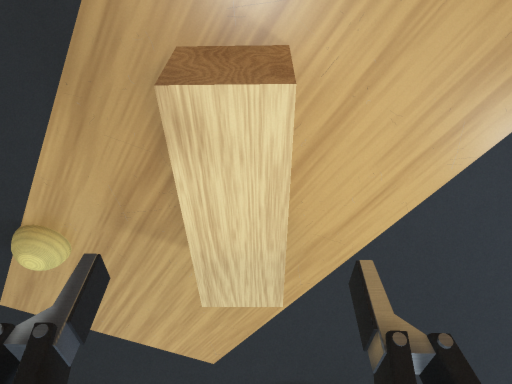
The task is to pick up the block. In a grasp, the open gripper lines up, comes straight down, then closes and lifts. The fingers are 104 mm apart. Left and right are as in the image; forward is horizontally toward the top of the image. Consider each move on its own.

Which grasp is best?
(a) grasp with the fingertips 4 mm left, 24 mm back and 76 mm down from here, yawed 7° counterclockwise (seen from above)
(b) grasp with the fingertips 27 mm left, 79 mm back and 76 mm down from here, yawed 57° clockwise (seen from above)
(a)

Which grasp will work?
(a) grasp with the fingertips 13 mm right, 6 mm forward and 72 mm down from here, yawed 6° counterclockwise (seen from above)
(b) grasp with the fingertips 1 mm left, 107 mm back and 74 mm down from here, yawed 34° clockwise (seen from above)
(a)

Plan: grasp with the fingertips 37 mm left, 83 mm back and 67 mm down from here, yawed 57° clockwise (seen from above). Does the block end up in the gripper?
No

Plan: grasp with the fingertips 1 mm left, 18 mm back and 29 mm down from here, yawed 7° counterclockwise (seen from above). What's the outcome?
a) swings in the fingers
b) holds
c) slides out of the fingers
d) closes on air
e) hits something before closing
d

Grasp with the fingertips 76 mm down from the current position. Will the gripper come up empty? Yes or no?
No

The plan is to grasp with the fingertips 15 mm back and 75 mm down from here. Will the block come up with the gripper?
Yes.

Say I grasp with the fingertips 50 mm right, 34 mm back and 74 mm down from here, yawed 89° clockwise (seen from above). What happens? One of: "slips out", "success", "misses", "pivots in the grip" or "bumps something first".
misses

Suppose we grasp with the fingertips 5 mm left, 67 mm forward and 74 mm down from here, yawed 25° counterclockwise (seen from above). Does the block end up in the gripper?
No.

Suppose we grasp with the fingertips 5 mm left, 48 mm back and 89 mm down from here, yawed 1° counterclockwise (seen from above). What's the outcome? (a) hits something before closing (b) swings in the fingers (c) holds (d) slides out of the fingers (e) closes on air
a

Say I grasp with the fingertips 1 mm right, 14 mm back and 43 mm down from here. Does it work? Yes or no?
Yes

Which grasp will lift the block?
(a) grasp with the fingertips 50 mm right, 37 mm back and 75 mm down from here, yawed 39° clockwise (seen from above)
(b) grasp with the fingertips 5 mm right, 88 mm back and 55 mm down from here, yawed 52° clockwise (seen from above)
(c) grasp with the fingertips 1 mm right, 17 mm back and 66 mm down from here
(c)
